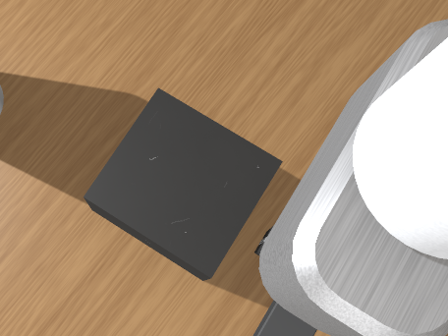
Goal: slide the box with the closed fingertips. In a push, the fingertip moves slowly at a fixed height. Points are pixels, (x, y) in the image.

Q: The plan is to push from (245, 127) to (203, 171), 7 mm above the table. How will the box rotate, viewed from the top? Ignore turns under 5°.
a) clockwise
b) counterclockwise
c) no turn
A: c
